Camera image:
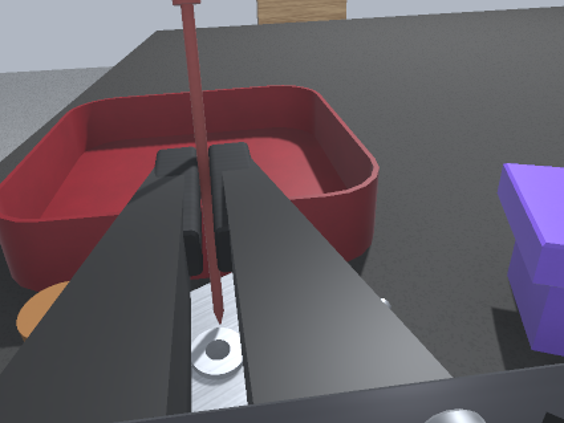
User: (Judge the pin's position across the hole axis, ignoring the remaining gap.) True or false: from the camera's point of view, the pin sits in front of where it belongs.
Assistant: False
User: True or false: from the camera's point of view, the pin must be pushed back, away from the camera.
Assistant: False
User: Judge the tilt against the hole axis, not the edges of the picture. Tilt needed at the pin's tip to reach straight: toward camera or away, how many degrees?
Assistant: Away, 9°
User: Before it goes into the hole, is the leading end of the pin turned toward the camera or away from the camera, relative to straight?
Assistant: toward
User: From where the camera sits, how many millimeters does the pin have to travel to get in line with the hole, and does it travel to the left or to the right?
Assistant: 1.1 mm, to the left
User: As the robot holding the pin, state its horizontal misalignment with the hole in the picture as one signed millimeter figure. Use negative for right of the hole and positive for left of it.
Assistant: -1.1 mm
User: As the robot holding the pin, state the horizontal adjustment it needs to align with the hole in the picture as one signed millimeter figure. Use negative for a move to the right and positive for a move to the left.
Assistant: +1.1 mm
